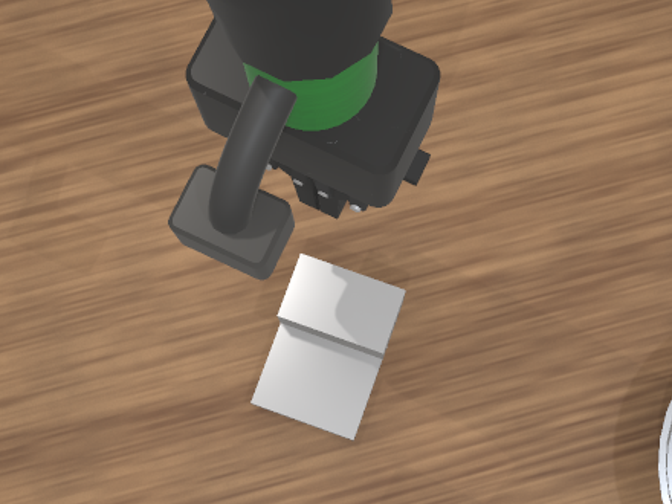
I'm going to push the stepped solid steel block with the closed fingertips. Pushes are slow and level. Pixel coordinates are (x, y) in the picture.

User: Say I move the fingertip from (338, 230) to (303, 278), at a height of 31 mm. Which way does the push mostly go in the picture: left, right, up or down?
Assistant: down

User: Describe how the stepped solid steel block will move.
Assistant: It slides, and turns counterclockwise by about 20° (seen from above).
